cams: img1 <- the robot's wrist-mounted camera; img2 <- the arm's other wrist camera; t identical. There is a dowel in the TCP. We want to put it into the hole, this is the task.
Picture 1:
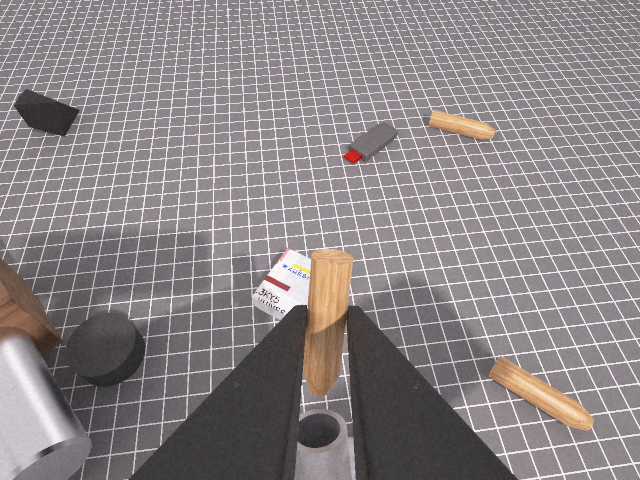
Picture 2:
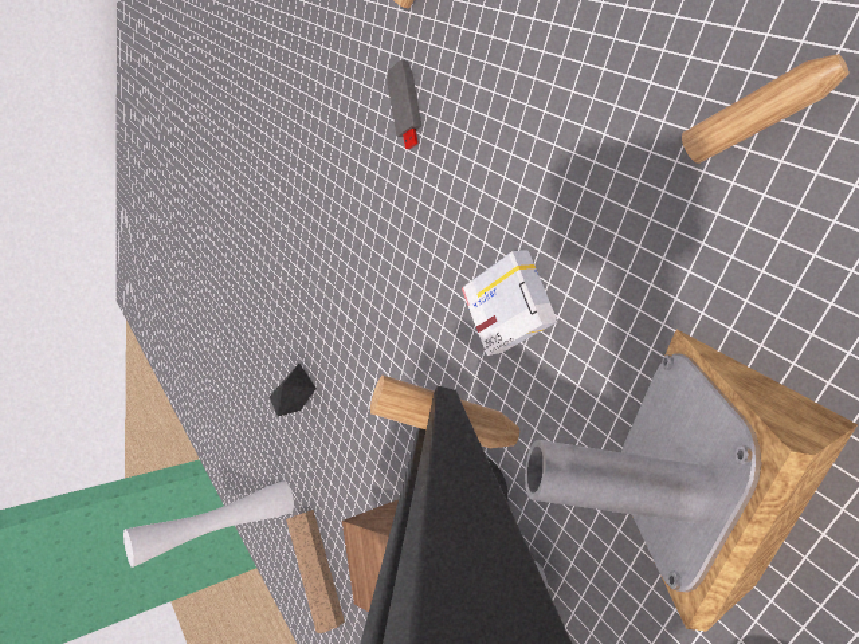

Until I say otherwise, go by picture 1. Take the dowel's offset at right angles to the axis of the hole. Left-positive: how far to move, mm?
1.8 mm
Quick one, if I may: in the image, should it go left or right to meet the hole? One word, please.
left
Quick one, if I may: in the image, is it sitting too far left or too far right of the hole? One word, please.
right
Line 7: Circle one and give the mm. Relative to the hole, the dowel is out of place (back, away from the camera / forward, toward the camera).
Back, away from the camera, 9.7 mm
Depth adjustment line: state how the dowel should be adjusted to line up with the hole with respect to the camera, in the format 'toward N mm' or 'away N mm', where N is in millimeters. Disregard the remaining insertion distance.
toward 9.7 mm
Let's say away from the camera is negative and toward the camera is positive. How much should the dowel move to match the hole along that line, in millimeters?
+9.7 mm
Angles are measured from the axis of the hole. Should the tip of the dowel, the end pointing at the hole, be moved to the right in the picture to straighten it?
Yes
